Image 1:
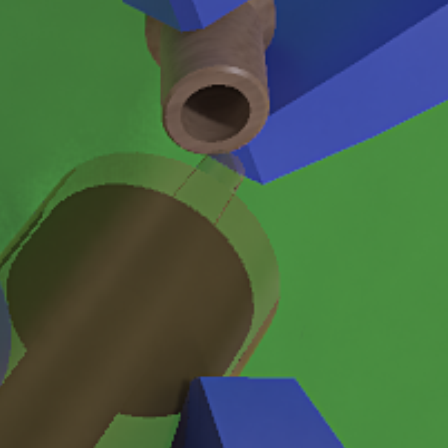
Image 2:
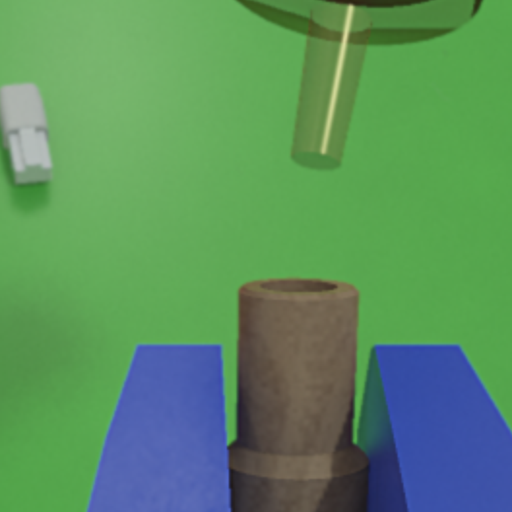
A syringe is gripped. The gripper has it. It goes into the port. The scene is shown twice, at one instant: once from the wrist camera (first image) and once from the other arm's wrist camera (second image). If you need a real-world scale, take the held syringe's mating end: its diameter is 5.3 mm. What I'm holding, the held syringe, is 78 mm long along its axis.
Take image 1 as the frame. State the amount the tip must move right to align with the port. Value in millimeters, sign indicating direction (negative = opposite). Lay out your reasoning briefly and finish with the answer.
Tip at [223, 169], port at [215, 114]
Gap along the axis ≈ 10.6 mm
Pushed straight in, it lands at [219, 103]
Its miss has a component of 4.6 px right
Scale that way ≈ 10.35 px/mm
Offset = 4.6 / 10.35 = 0.4 mm
Answer: -0.4

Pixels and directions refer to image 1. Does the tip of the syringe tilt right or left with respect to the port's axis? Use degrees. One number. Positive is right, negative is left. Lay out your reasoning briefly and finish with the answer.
Tip at [223, 169]
30 mm back along its center line: [87, 361]
If it were straight, that would be at [237, 392]
The difference has a component of 148.2 px left
At about 12.18 px/mm, that's 148.2 / 12.18 = 12.2 mm
Its back end leans asin(12.2 / 30) = 24° that way, so its tip points right
Answer: +24

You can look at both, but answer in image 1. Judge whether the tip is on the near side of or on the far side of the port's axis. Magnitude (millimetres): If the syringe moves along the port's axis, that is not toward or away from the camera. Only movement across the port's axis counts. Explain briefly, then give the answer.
Image 1: tip at [223, 169], port at [215, 114]
Image 2: tip at [315, 161], port at [298, 286]
Let g be the gap along the axis, d the offset away from image 1's camera, and s the offset to the right in image 1
s ≈ 0.4 mm
In image 1 it looks 5.2 mm out along the axis: 0.58 g + 0.82 d = 5.2
In image 2 it looks 10.4 mm out along the axis: 0.99 g + 0.02 d - 0.15 s = 10.4
Solving: g = 10.6 mm, d = -1.1 mm
Answer: 1.1 mm to the near side
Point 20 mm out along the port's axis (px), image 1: [223, 243]
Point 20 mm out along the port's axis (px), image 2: [305, 43]
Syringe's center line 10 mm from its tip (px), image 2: [335, 48]
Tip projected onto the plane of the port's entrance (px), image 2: [311, 287]

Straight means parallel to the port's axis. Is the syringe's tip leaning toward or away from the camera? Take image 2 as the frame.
It's leaning toward the camera.

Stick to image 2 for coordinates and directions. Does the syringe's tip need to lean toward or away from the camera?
It needs to lean away from the camera.
